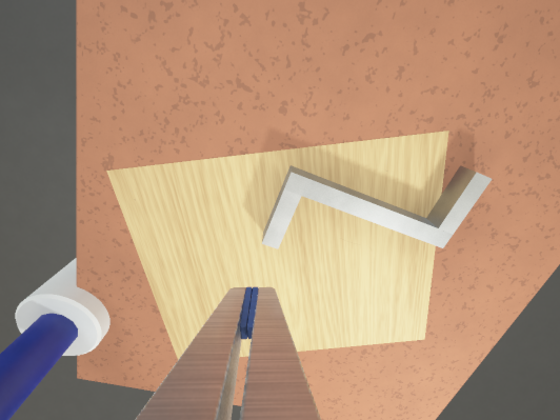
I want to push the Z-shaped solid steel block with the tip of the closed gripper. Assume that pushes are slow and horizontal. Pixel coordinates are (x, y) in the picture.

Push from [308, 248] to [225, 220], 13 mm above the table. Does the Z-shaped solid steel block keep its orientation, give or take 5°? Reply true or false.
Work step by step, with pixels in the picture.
In the picture, it goes mostly left.
The center of mass is at [368, 207].
The push's line passes below the center of mass.
Pushing left, below the center of mass, turns it clockwise.
Answer: false
